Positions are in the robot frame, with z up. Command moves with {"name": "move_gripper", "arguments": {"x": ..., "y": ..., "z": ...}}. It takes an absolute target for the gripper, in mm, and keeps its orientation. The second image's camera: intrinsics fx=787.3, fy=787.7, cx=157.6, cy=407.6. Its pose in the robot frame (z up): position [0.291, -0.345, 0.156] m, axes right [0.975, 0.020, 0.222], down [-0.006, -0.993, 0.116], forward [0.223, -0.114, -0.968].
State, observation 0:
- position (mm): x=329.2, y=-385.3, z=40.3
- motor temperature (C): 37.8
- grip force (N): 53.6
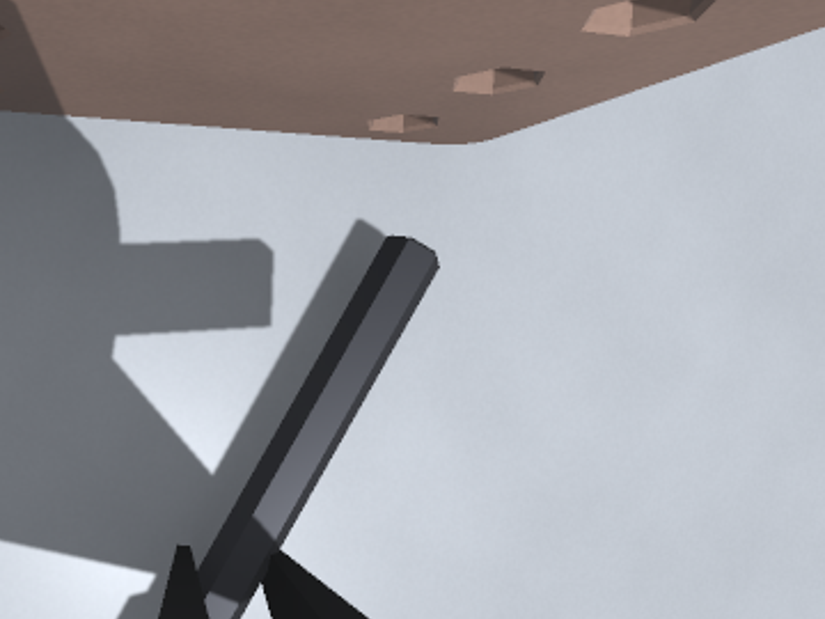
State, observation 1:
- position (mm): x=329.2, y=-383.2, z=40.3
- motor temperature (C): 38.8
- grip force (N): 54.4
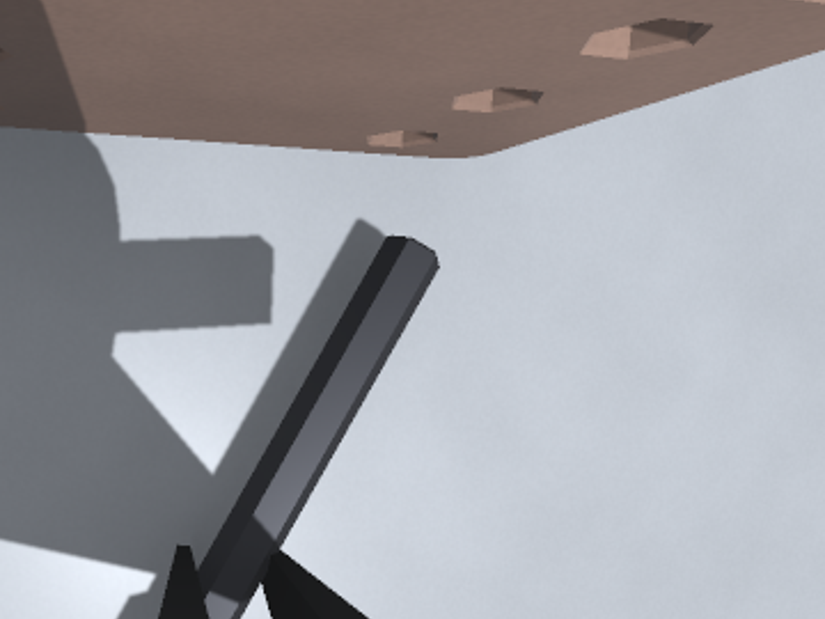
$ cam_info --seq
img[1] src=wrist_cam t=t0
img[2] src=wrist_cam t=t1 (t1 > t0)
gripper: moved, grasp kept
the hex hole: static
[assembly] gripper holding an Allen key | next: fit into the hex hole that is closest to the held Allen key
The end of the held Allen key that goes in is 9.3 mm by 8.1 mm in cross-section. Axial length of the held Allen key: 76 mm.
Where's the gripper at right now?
x=329.2, y=-383.2, z=40.3
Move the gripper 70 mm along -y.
{"name": "move_gripper", "arguments": {"x": 329.2, "y": -453.2, "z": 40.3}}
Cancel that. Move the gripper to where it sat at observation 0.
{"name": "move_gripper", "arguments": {"x": 329.2, "y": -385.3, "z": 40.3}}
